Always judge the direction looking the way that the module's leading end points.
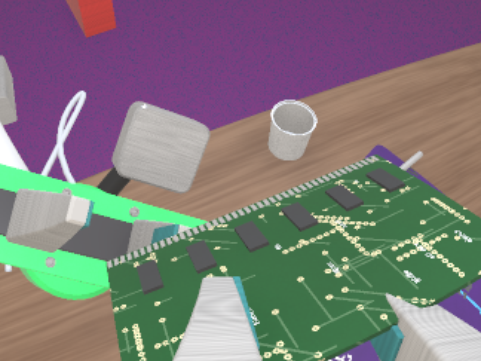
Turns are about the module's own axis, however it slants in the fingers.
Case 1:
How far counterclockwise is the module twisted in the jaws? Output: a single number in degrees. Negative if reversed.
19.3
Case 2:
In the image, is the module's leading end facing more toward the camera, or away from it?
away
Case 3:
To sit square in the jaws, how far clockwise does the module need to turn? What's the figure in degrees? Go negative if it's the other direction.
19.3
